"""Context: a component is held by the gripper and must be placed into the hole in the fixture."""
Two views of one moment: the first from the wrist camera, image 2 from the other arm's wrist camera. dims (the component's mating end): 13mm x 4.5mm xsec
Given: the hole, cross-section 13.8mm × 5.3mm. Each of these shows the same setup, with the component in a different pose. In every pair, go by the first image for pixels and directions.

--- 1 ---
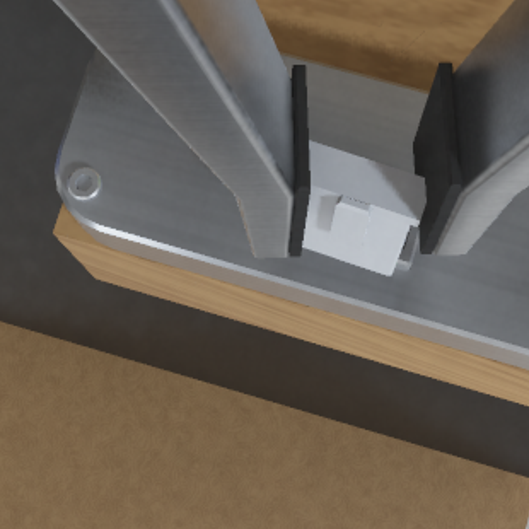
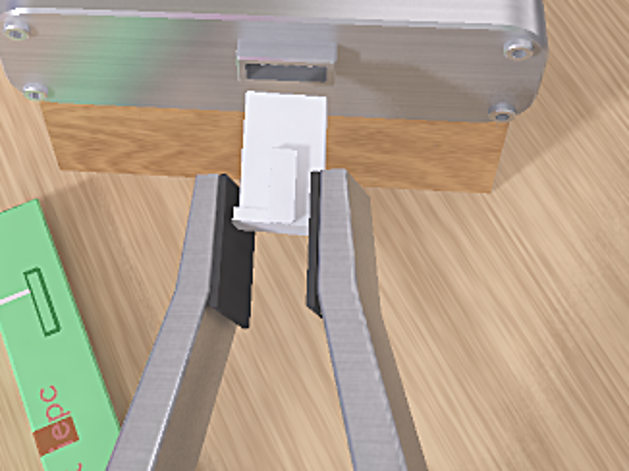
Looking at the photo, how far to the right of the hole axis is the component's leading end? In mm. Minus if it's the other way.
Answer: -1.9

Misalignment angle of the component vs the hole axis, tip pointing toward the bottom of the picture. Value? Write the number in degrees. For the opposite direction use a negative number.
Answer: 7.4

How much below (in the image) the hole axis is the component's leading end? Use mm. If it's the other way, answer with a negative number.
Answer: 5.2
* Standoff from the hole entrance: 8.0 mm

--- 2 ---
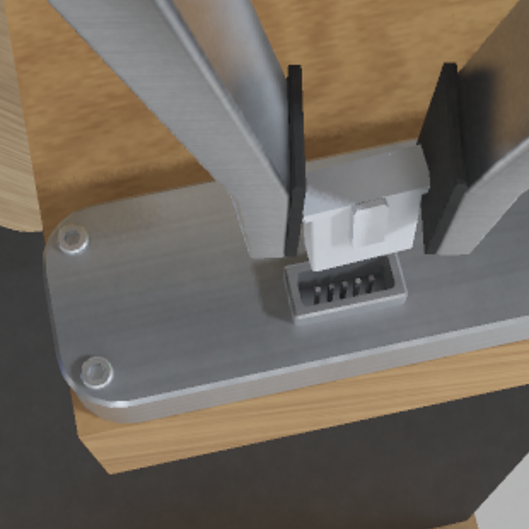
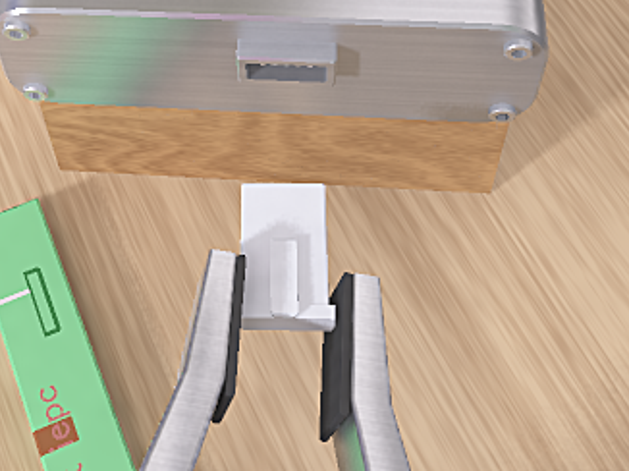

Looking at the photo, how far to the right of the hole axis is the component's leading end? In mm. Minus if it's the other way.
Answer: 0.8

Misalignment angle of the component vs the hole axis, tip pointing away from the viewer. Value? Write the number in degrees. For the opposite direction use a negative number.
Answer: 0.7

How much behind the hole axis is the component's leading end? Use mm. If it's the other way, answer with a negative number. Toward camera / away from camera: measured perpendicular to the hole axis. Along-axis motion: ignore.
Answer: -2.3
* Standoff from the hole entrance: 22.6 mm
